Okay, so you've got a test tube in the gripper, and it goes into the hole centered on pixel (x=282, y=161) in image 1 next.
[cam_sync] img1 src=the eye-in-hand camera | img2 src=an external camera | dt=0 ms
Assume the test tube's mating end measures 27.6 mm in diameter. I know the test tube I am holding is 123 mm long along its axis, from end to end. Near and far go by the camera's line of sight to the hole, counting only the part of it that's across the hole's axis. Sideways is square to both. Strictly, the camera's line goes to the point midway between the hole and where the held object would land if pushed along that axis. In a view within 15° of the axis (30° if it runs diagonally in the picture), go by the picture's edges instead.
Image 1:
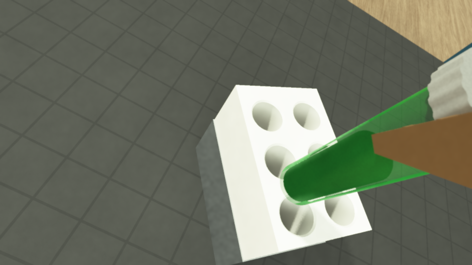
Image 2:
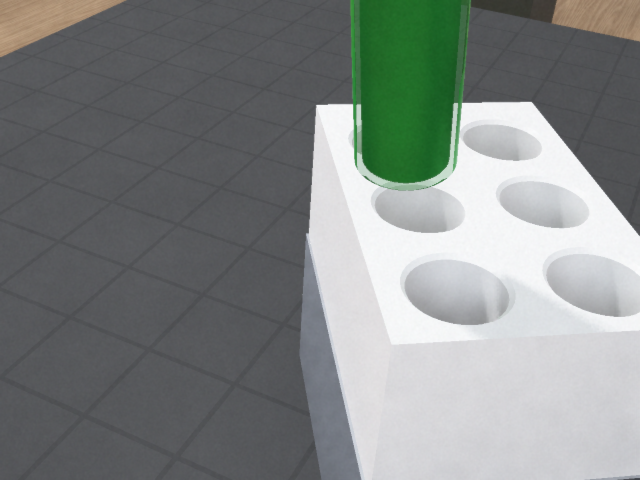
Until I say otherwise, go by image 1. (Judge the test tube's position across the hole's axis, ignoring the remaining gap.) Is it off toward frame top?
No

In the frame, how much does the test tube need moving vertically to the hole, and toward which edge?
19.7 mm, toward the top edge

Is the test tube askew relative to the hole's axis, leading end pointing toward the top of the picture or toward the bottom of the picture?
up

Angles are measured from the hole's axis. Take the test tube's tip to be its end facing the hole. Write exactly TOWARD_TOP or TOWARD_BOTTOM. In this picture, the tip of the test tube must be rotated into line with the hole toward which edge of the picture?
TOWARD_BOTTOM

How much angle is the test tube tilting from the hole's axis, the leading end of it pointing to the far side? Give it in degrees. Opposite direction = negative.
9

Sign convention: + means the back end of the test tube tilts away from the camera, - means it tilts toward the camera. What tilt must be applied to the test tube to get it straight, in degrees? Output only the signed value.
+9

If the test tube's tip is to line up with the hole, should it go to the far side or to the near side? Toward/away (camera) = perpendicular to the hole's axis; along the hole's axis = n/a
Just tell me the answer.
far side
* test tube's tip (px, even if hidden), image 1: (298, 183)
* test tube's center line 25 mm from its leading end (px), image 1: (319, 175)
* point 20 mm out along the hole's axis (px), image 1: (295, 151)
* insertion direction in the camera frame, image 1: [-0.36, 0.46, 0.81]
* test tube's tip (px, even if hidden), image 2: (405, 161)
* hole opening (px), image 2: (420, 204)
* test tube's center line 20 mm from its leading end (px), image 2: (407, 97)
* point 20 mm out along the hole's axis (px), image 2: (428, 150)
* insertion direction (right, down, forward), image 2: [-0.06, 0.81, 0.58]
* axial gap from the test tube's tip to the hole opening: 32.5 mm
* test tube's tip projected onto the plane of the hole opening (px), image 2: (392, 257)
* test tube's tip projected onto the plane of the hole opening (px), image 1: (275, 197)
